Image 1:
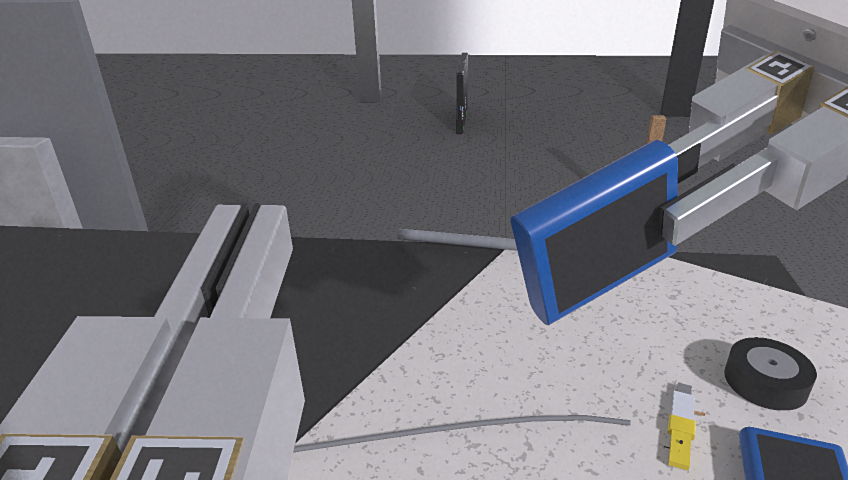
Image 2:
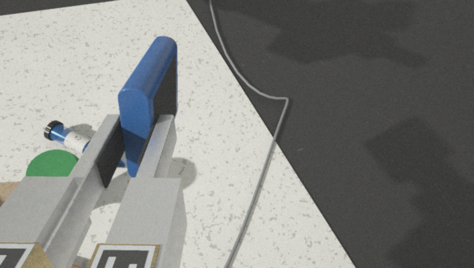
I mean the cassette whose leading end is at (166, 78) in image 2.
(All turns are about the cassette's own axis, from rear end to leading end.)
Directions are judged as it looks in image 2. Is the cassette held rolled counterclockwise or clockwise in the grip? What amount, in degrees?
Clockwise, 5.8°
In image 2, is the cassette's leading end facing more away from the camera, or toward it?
Away
